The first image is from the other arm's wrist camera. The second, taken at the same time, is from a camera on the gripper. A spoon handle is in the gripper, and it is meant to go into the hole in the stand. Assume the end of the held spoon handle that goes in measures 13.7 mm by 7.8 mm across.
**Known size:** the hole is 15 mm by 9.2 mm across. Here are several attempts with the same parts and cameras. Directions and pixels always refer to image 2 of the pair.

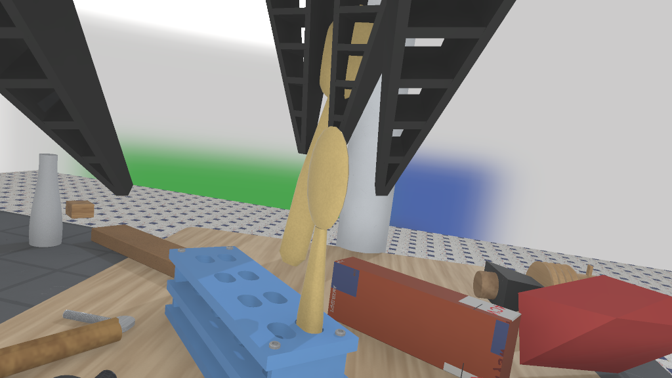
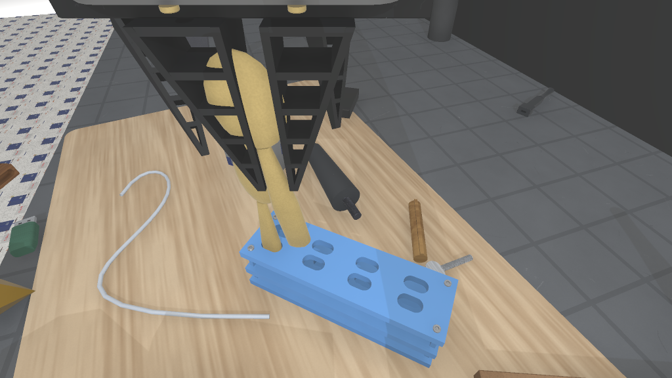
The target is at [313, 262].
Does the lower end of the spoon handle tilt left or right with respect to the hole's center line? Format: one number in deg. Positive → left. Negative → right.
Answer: -7.4
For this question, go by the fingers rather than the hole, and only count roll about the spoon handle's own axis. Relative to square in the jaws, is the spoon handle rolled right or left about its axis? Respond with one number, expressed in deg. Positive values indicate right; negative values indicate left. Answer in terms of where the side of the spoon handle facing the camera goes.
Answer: 0.3
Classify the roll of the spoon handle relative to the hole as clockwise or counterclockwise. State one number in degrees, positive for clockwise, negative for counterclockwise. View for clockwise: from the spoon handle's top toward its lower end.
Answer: -25.4
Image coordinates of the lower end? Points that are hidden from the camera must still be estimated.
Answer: [300, 243]
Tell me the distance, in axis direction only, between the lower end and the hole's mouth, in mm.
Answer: 19

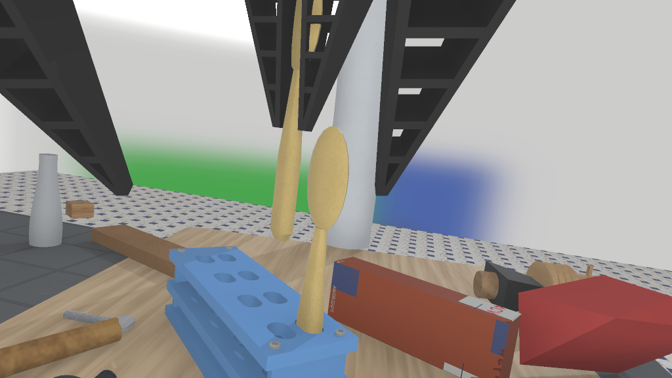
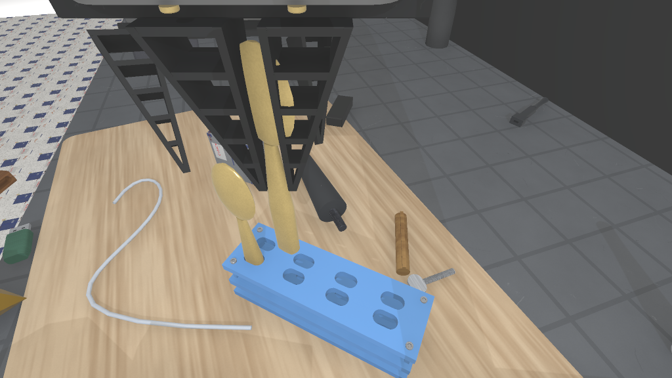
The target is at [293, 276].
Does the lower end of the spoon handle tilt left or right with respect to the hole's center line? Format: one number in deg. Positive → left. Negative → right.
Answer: 0.0
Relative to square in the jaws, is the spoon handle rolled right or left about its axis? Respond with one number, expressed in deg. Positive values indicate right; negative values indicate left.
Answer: -26.4
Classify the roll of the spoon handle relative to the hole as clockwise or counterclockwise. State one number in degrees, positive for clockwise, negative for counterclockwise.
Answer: 0.0
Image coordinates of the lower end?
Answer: [289, 250]
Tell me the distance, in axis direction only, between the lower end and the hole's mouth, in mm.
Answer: 29

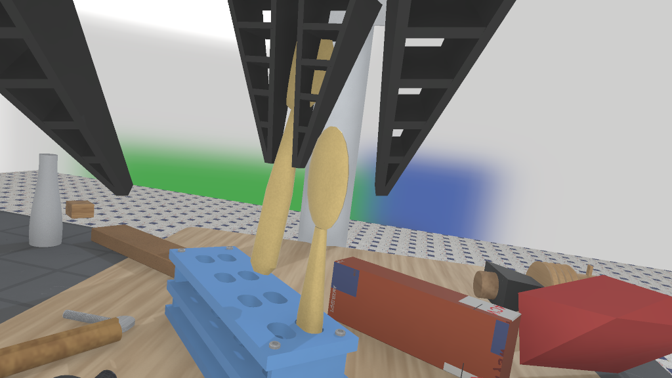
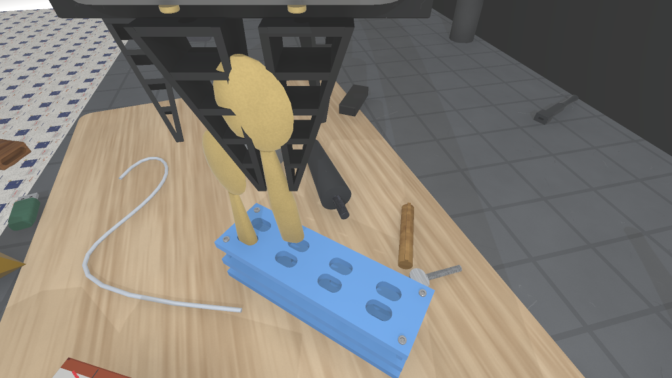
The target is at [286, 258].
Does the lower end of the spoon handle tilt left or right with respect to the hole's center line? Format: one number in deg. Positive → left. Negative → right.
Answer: -4.2
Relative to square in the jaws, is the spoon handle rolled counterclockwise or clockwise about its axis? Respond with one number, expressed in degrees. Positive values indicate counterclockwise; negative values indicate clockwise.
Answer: -7.2
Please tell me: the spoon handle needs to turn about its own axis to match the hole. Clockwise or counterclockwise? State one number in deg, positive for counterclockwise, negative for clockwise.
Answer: -23.6
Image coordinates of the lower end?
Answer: [293, 239]
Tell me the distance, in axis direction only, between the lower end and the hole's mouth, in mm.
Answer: 12

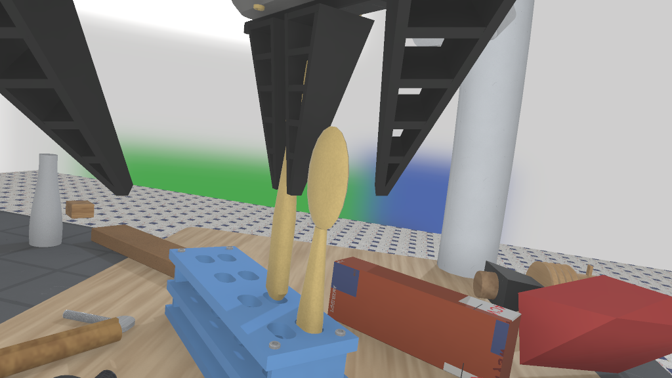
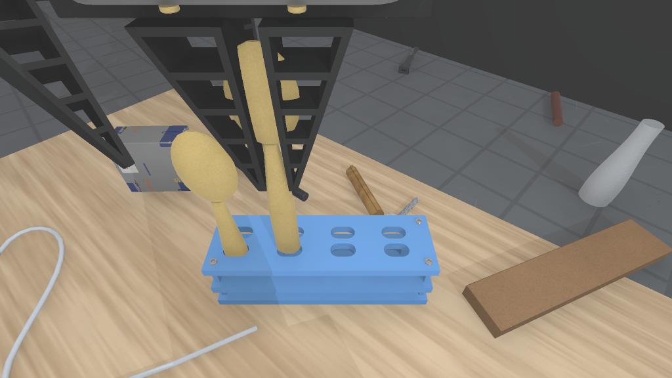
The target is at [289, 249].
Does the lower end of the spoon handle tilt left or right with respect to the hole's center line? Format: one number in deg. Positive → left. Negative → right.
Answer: 0.0
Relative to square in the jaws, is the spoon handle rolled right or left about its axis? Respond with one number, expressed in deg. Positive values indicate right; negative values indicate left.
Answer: 0.0
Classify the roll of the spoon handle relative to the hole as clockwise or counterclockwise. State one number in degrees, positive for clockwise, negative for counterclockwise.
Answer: 0.0
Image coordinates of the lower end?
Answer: [289, 250]
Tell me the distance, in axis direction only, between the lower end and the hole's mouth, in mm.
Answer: 0

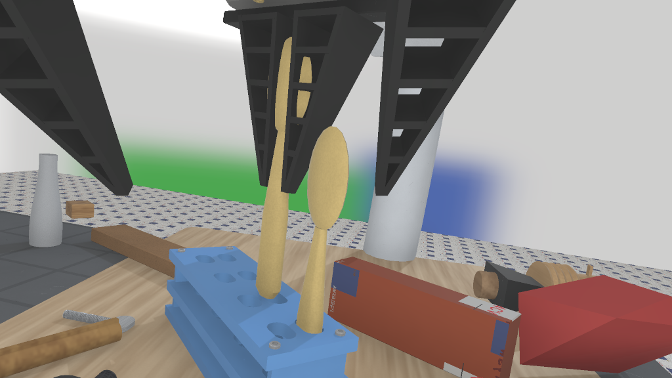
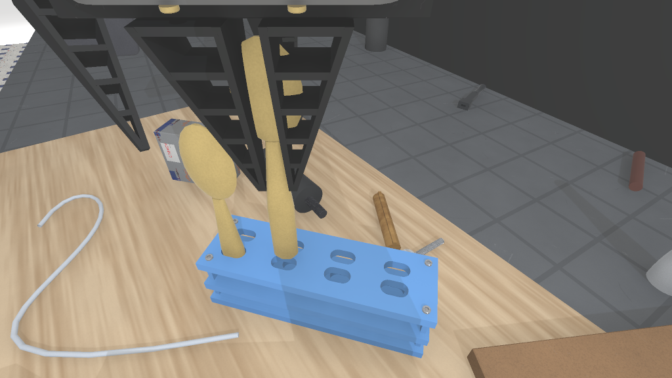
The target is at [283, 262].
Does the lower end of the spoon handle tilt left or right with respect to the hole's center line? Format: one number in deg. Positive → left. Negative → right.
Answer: 0.1
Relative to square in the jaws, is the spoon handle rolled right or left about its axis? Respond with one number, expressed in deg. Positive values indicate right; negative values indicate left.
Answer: 0.0
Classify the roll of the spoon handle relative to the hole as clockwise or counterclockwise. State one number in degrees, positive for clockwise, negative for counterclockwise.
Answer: -14.7
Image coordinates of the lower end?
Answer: [286, 255]
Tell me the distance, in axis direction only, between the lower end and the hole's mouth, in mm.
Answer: 1

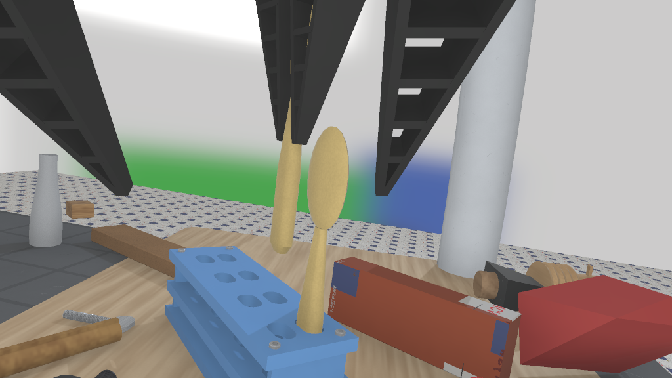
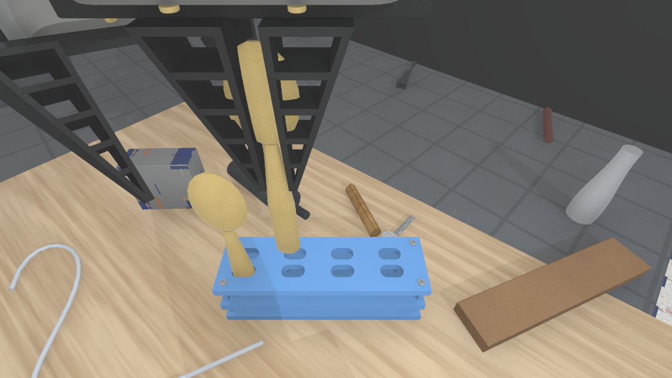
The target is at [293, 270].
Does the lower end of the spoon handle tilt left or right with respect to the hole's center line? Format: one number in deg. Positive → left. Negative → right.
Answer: 0.0
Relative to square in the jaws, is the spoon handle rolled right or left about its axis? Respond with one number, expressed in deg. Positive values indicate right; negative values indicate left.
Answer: 0.0
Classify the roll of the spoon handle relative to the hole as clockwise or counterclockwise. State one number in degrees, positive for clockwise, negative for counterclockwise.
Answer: 0.0
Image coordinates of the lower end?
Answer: [289, 250]
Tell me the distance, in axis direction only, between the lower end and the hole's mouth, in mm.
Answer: 23
